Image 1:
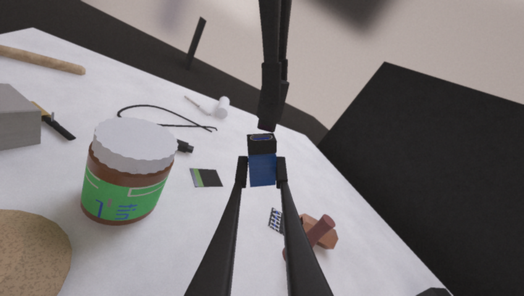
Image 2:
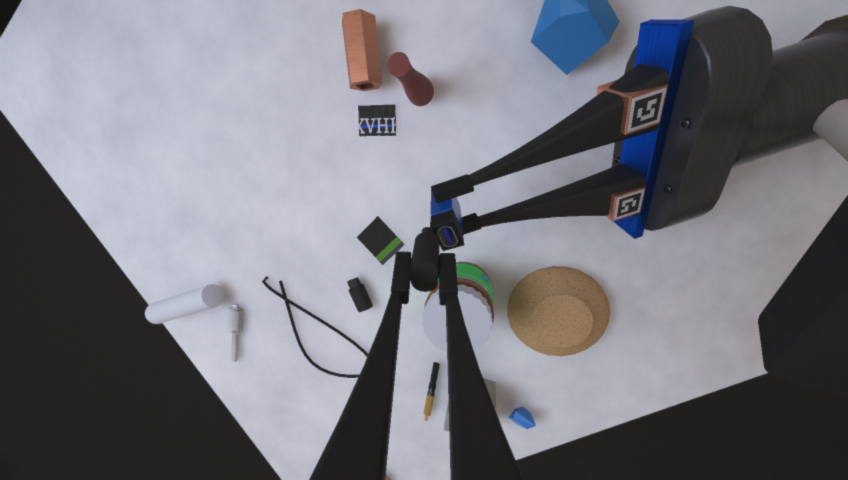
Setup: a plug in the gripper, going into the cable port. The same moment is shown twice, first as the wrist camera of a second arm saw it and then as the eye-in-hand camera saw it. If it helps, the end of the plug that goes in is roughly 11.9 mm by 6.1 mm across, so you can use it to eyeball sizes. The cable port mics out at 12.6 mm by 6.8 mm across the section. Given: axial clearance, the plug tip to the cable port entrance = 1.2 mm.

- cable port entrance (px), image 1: [261, 137]
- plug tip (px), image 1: [265, 129]
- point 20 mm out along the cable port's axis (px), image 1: [260, 105]
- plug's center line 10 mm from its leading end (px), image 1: [269, 114]
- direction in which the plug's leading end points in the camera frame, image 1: [-0.18, 0.84, 0.51]
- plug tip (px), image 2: [428, 237]
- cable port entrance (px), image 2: [447, 236]
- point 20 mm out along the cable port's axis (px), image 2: [449, 267]
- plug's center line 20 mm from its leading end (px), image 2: [425, 261]
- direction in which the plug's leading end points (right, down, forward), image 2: [0.06, -0.51, 0.86]
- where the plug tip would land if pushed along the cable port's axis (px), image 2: [428, 235]
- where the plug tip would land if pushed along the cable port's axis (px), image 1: [265, 131]
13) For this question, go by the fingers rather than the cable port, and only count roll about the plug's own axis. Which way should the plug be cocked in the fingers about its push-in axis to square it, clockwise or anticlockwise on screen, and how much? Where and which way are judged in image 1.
clockwise, 5°
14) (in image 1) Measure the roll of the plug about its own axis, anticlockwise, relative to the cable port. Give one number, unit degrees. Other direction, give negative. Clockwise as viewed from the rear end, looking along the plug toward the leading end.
-19
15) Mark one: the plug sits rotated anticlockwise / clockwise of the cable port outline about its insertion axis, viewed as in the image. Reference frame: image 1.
clockwise
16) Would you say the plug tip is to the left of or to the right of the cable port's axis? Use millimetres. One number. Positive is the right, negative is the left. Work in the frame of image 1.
3.0
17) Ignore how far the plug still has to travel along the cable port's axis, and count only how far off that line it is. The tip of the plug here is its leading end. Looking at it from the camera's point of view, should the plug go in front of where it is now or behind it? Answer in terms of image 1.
front
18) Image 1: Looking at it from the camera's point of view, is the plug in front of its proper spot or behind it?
behind
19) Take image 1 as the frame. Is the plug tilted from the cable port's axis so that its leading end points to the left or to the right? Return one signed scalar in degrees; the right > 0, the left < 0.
-11
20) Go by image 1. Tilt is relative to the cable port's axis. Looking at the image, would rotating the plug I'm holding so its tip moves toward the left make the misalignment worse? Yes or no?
Yes
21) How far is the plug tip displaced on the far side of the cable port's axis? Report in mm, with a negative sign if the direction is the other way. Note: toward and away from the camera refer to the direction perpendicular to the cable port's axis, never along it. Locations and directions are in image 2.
-0.8
